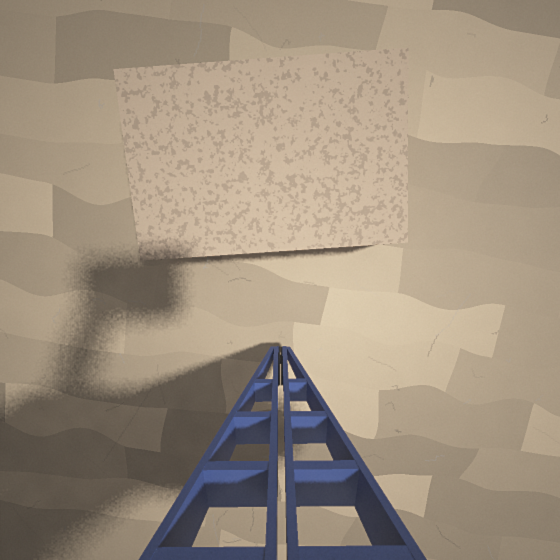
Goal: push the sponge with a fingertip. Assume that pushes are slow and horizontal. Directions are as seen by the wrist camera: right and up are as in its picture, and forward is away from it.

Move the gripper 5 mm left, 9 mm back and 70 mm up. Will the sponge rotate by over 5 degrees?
No

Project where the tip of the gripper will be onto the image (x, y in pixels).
(269, 198)
